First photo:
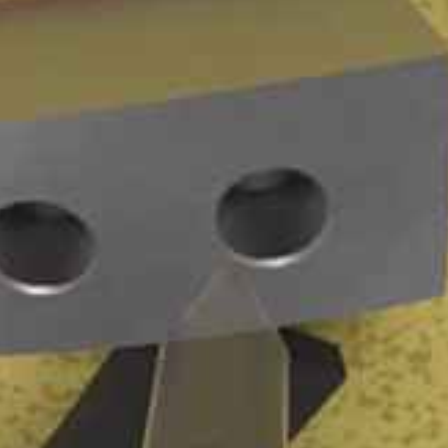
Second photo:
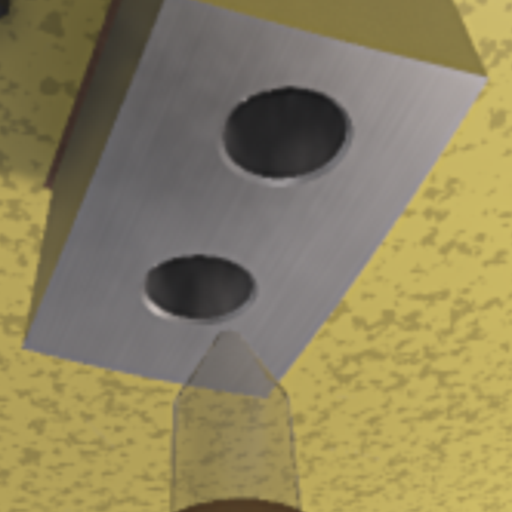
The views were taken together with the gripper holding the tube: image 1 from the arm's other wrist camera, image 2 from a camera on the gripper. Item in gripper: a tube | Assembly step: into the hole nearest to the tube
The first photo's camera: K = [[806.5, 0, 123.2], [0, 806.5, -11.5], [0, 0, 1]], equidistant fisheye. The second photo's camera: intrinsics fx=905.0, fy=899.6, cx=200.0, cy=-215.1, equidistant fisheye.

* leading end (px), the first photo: [229, 279]
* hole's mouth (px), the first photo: [273, 219]
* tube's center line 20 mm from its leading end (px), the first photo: [217, 422]
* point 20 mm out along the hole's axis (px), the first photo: [296, 329]
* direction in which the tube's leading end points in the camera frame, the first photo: [0.15, -0.40, 0.90]
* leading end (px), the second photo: [229, 339]
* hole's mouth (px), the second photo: [198, 291]
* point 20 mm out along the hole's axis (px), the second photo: [198, 412]
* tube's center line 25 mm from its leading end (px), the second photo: [235, 501]
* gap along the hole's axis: 12.2 mm
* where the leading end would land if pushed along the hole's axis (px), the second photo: [227, 267]
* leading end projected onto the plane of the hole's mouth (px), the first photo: [222, 216]
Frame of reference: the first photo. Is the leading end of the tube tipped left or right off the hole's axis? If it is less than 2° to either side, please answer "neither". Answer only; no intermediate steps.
right
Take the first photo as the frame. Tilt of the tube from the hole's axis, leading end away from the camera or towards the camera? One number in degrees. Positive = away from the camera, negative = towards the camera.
-2.4
